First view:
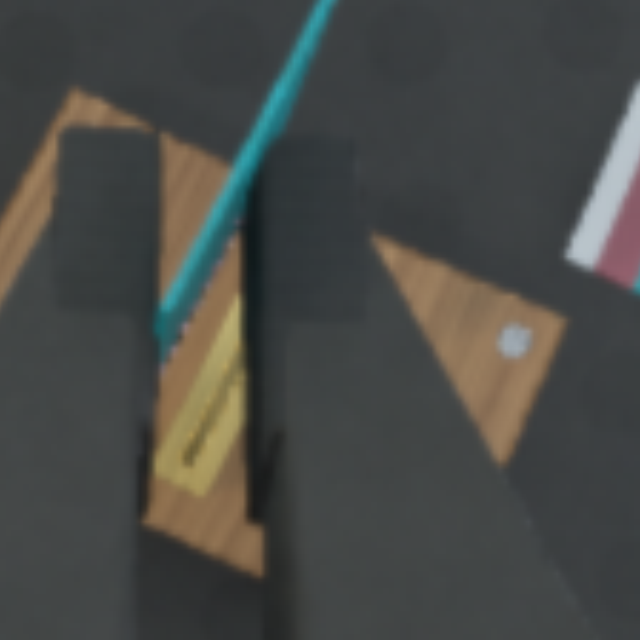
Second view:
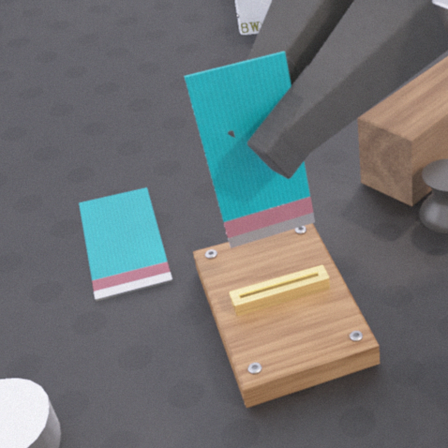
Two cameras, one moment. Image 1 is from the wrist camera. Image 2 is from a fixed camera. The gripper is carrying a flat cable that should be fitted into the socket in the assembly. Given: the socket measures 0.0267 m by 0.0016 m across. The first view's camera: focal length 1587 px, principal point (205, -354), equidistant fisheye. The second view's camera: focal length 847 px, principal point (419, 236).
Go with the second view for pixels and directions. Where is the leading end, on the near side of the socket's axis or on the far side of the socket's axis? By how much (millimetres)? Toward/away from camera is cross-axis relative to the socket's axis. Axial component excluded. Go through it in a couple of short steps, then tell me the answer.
Leading end at (273, 234), socket at (279, 284)
Gap along the axis ≈ 27.8 mm
Pushed straight in, it lands at (282, 299)
Its miss has a component of 15.1 px to the near side
Scale that way ≈ 2.12 px/mm
Offset = 15.1 / 2.12 = 7.1 mm
Answer: near side, 7.1 mm

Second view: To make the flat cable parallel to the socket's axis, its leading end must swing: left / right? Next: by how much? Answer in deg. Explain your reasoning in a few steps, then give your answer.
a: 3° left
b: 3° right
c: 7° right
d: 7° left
Leading end at (273, 234)
50 mm back along its center line: (241, 91)
If it were straight, that would be at (251, 89)
The difference has a component of 10.5 px left
At about 3.87 px/mm, that's 10.5 / 3.87 = 2.7 mm
Its top leans asin(2.7 / 50) = 3° that way, so its leading end points right
Answer: a

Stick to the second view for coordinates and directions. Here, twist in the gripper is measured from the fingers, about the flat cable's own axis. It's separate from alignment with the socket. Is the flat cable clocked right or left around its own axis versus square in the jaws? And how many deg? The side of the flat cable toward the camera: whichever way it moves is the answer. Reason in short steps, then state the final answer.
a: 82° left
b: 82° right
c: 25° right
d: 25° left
Across its leading end, its midline runs from (230, 247) to (314, 221)
Square in the fingers, that would run from (238, 257) to (305, 212)
So it's rolled about 25° left
Answer: d

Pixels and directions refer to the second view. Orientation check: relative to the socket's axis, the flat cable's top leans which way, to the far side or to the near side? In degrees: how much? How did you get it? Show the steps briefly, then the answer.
If it were straight, the flat cable would be seen about 50° from end-on
It's seen about 50° from end-on
Its top leans 50 - 50 = 0°
Answer: 0°
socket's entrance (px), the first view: (238, 361)
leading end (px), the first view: (198, 295)
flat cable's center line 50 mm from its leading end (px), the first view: (245, 167)
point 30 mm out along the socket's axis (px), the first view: (258, 334)
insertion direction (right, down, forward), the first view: [-0.04, 0.51, 0.86]
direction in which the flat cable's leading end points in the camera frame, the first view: [-0.07, 0.55, 0.83]
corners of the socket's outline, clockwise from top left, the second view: (239, 294), (317, 272), (319, 275), (240, 298)
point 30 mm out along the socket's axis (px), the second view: (269, 213)
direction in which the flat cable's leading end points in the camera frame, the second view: [0.05, 0.74, 0.67]
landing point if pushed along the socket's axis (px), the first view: (188, 326)
